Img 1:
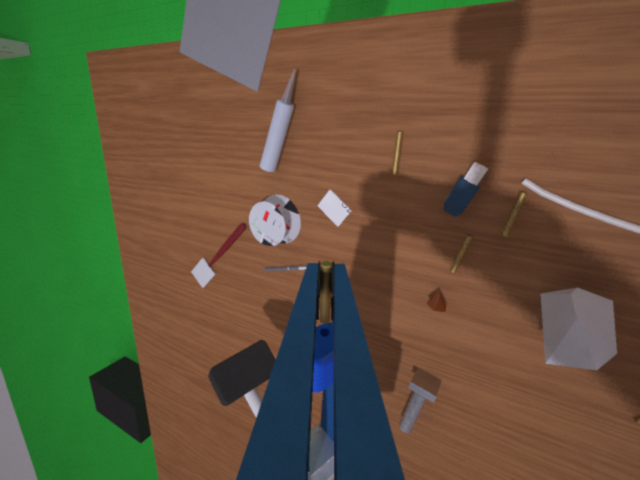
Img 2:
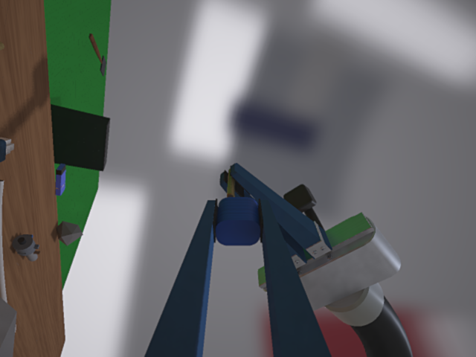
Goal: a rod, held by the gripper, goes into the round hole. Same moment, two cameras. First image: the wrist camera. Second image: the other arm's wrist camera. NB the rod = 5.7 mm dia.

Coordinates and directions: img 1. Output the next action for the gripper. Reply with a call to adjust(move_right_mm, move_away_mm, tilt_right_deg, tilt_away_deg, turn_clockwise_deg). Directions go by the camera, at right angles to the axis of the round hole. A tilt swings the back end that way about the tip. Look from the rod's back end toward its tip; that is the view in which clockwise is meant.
adjust(0.0, 0.0, 0, 0, 0)
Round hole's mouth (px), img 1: (324, 332)
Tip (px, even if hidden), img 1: (324, 321)
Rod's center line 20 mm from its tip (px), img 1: (325, 292)
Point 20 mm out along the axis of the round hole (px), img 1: (325, 305)
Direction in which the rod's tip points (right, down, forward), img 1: [-0.01, 0.84, 0.54]
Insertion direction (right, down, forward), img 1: [-0.01, 0.84, 0.54]
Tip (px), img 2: (230, 196)
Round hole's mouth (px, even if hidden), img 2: (230, 204)
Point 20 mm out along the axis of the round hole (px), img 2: (231, 188)
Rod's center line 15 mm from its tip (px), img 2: (231, 185)
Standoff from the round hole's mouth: 8.6 mm
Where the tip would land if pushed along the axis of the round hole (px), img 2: (230, 204)
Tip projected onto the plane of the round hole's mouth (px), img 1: (324, 332)
